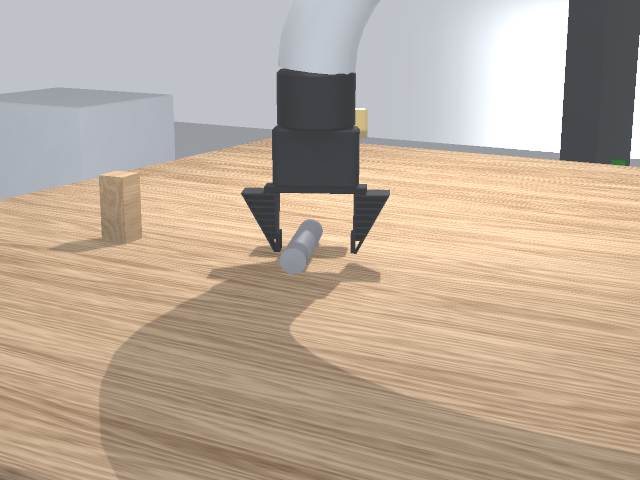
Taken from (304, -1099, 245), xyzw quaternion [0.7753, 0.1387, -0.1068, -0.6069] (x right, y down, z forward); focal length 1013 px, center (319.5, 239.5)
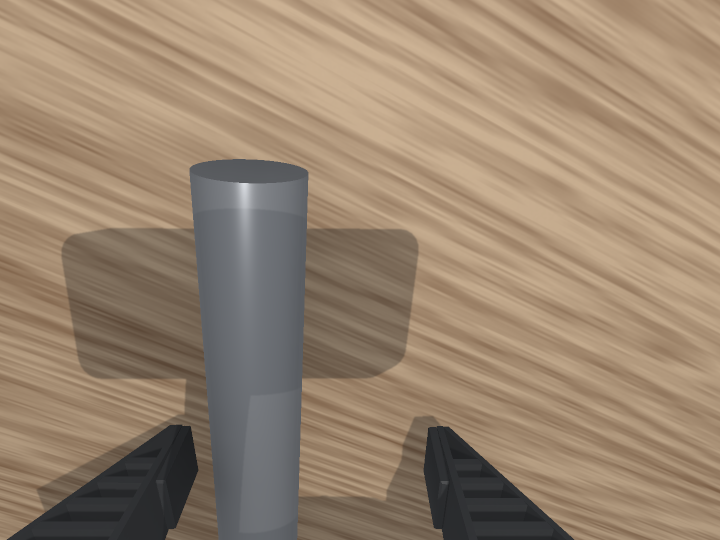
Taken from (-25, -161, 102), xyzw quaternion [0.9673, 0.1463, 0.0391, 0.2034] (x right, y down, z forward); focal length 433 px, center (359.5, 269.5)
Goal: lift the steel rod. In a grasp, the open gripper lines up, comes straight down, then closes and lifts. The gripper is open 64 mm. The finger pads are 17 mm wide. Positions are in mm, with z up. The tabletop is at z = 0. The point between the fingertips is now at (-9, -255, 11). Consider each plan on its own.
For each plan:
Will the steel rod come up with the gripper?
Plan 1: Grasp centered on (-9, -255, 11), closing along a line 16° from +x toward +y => Yes.
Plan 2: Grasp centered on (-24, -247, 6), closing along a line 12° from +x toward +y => Yes.
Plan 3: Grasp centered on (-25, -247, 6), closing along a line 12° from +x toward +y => Yes.
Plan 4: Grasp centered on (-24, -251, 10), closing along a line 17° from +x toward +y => Yes.
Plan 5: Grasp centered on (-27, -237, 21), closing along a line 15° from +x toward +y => No.
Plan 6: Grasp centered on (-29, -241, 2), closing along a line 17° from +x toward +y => Yes.
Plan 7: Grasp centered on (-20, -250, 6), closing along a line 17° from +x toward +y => Yes.
